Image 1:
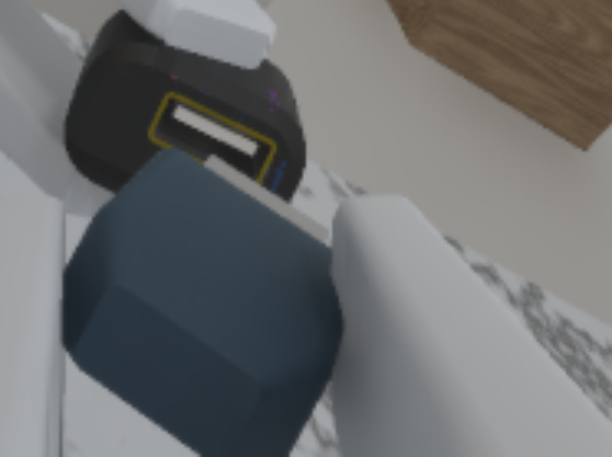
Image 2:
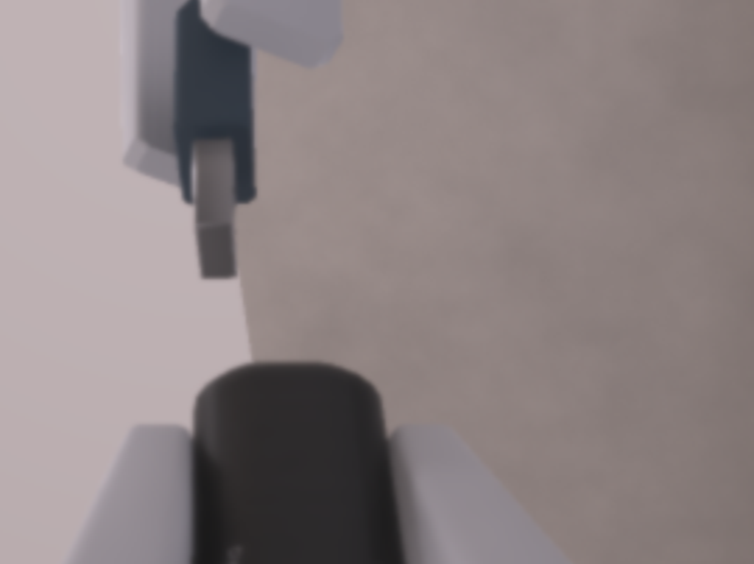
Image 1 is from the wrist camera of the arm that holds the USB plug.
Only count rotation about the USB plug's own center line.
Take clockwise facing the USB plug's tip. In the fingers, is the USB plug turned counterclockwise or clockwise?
counterclockwise
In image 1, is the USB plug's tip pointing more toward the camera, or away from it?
away
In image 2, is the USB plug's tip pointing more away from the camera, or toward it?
toward
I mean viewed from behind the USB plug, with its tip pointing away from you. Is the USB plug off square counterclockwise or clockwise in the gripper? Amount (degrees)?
clockwise, 29°
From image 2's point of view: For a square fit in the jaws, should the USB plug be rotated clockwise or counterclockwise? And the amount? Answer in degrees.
clockwise, 29°
